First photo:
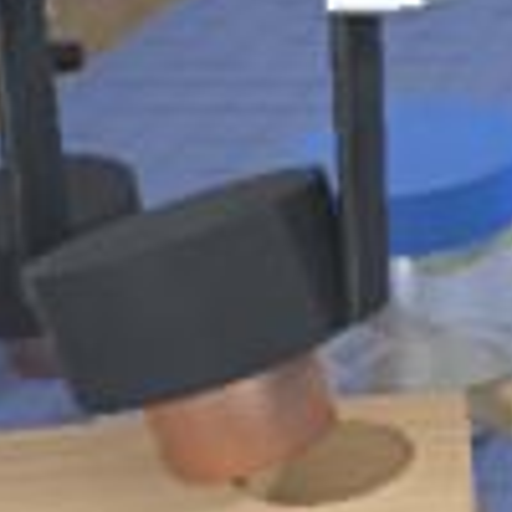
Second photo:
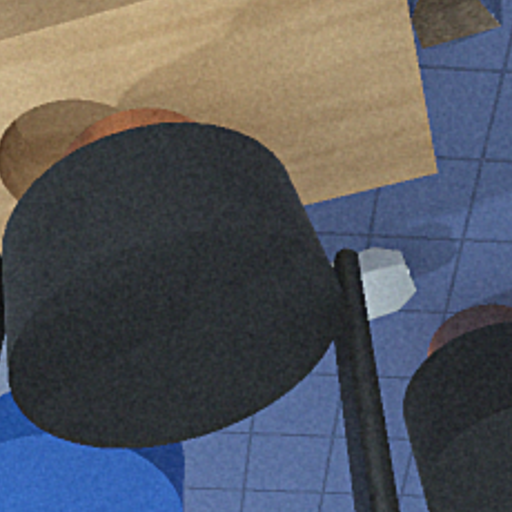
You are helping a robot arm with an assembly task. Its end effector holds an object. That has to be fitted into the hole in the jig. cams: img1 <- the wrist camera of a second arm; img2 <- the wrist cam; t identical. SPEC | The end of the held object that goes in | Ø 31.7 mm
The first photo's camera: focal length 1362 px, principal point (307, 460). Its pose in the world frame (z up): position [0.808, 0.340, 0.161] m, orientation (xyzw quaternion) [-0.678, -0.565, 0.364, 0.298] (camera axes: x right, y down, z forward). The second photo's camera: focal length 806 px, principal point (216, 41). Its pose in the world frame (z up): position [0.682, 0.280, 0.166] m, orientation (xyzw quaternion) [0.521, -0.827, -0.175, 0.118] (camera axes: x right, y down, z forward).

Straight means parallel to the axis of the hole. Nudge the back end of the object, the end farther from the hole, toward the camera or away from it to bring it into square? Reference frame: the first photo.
Toward the camera
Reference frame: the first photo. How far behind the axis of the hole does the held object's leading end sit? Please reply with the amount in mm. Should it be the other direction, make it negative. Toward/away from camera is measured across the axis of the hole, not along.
4
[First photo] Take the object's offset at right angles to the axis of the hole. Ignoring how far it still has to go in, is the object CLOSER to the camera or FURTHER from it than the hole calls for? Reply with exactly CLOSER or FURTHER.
FURTHER
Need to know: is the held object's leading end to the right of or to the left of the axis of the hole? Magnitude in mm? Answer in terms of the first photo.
left, 11 mm
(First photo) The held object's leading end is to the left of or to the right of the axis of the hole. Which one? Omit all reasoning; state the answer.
left
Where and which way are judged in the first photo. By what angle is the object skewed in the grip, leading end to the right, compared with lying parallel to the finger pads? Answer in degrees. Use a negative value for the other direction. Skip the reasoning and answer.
15
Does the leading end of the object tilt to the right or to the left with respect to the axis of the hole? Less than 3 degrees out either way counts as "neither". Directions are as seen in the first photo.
right
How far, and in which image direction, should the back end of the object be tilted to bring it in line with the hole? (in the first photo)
9° to the right
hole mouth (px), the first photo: (322, 460)
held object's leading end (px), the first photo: (254, 445)
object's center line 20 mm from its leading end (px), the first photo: (215, 338)
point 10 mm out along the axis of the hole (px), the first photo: (314, 408)
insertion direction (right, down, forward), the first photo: [0.15, 0.88, 0.44]
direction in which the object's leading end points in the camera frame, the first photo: [0.31, 0.90, 0.31]
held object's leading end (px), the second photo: (136, 168)
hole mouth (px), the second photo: (78, 164)
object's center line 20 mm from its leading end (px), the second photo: (156, 246)
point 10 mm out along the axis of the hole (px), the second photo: (73, 199)
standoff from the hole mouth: 3 mm
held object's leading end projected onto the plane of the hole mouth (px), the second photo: (137, 157)
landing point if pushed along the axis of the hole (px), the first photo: (257, 461)
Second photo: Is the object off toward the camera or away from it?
toward
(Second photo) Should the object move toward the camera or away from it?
away
